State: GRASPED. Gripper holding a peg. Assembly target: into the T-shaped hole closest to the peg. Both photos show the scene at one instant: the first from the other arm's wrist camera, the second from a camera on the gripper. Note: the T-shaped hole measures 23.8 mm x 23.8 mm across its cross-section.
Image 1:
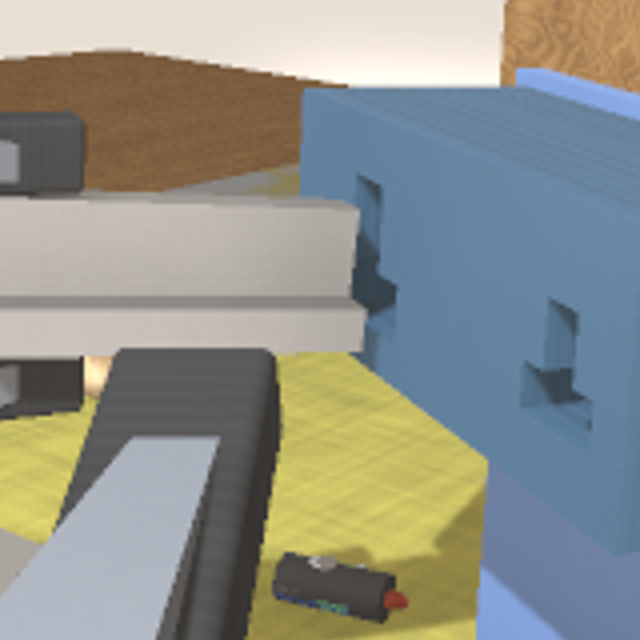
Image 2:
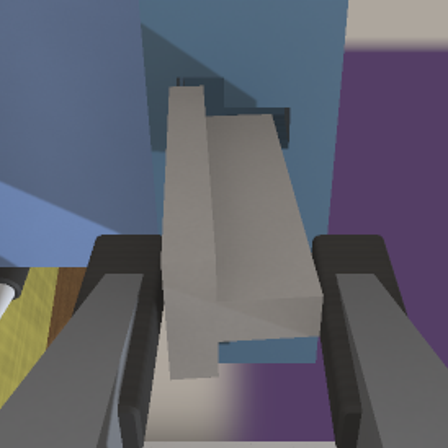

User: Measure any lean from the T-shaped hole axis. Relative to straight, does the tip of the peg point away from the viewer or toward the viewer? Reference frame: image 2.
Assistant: away
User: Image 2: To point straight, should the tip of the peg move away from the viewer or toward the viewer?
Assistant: toward
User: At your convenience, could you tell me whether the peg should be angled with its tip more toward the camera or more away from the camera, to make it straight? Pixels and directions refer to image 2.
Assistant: Toward
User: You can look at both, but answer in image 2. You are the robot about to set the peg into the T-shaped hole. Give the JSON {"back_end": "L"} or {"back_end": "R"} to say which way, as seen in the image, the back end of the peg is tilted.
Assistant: {"back_end": "R"}
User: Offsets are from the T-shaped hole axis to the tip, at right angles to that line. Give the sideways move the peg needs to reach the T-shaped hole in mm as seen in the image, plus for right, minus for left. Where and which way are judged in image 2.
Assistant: +3 mm
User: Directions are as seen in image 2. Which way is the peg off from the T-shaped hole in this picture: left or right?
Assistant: left
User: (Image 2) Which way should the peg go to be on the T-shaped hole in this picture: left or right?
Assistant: right
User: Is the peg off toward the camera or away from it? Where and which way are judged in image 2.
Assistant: toward
